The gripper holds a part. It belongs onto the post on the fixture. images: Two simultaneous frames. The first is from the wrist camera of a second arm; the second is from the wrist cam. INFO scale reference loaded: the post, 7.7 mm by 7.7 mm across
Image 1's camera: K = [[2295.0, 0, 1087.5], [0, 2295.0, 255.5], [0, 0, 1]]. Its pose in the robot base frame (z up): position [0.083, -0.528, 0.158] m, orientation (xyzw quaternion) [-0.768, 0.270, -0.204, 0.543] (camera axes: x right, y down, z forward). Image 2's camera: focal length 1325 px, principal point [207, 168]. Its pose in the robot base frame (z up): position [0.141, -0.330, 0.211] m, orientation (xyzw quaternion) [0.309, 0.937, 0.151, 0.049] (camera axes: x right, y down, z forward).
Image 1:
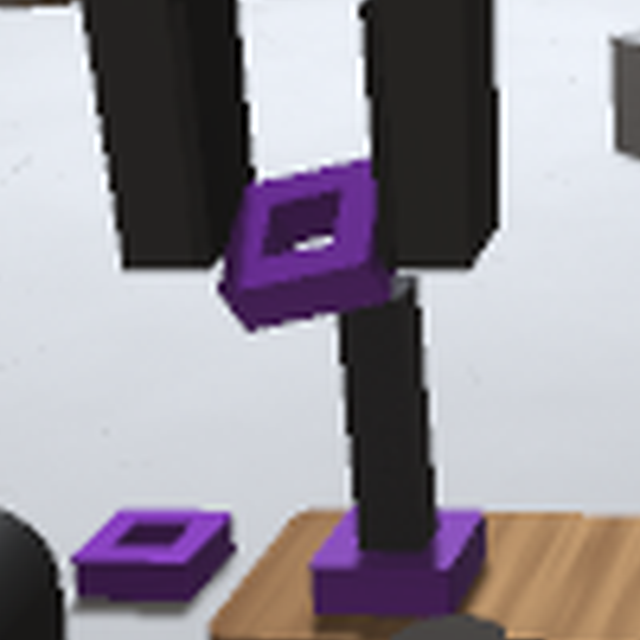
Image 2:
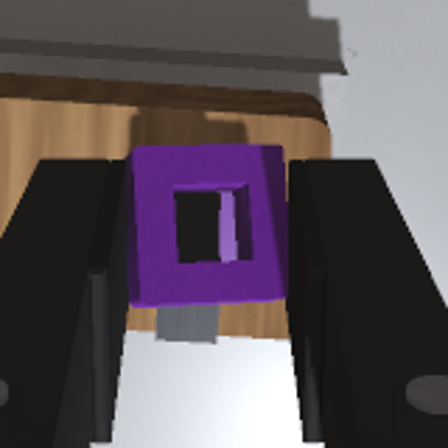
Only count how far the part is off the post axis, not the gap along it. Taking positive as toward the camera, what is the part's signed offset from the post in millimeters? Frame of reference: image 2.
+14.0 mm
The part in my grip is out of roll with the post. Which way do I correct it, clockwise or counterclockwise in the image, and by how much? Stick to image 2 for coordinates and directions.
Clockwise, by 4°.
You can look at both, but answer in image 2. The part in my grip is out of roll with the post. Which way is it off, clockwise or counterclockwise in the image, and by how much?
Counterclockwise, by 4°.
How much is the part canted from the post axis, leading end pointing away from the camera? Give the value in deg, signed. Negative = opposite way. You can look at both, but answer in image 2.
28
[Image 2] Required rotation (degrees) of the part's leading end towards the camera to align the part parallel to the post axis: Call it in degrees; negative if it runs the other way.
28
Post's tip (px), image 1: [376, 285]
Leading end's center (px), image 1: [328, 263]
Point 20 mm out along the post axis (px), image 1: [362, 123]
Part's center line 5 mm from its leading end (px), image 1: [308, 233]
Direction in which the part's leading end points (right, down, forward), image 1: [0.21, 0.67, 0.72]
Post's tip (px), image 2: [187, 313]
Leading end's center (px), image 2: [199, 229]
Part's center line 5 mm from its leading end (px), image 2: [210, 224]
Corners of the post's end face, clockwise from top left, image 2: [158, 282], [221, 286], [216, 344], [154, 340]
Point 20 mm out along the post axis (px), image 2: [185, 391]
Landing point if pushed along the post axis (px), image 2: [199, 206]
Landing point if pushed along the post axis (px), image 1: [334, 327]
